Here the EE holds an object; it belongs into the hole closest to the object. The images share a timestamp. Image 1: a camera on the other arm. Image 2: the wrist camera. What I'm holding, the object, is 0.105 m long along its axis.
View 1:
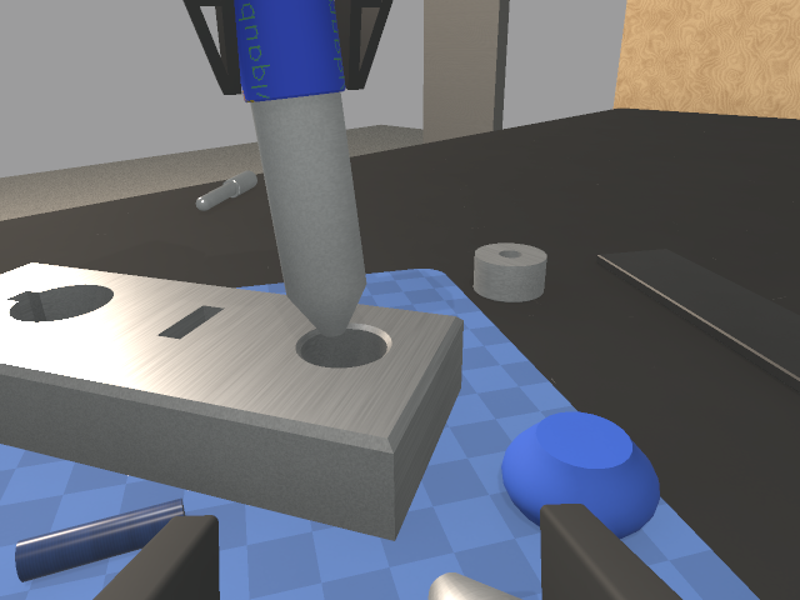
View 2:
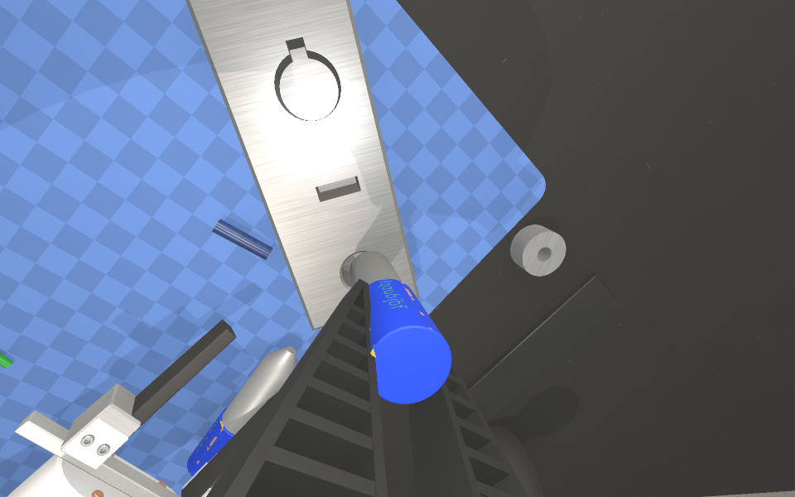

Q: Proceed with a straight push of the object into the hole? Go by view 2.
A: Not yet. Swing the object's rear end 6.3° further from the camera, pivoting on its tip. Move the object 4 mm to the left and 5 mm further from the camera. Then push it straight in.
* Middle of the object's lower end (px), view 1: [333, 332]
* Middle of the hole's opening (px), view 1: [344, 343]
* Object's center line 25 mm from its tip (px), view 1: [319, 246]
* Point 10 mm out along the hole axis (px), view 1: [342, 310]
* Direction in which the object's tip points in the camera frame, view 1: [0.11, 0.93, 0.35]
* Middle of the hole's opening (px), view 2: [363, 272]
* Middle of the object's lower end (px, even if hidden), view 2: [367, 264]
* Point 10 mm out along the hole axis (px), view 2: [365, 280]
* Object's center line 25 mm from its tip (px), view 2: [373, 278]
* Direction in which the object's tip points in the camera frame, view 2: [-0.19, -0.23, 0.95]
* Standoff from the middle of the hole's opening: 1 mm
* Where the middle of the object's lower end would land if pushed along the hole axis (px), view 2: [367, 263]
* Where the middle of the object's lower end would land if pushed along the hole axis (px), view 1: [334, 335]
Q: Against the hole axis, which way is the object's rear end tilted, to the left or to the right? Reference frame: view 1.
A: Left
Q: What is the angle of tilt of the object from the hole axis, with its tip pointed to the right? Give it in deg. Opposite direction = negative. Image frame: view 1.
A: +5.3
